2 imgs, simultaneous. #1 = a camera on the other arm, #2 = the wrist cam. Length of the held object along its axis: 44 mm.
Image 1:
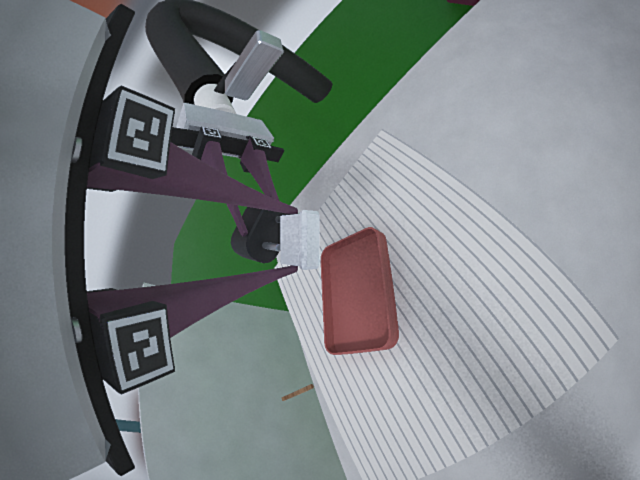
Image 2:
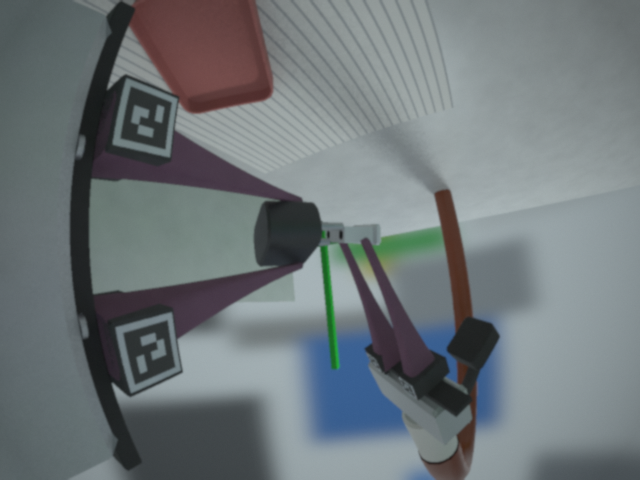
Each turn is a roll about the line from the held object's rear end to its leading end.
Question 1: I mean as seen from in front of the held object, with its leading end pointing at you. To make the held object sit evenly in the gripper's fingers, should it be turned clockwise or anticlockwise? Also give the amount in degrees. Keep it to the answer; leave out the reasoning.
28° anticlockwise

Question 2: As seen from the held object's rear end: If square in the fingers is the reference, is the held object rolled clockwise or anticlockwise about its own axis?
Anticlockwise

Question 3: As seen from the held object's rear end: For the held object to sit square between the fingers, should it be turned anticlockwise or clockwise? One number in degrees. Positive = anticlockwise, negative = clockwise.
-28

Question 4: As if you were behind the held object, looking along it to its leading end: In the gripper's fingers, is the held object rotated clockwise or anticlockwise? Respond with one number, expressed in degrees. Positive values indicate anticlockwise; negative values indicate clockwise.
28

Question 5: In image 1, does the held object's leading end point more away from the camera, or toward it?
Toward
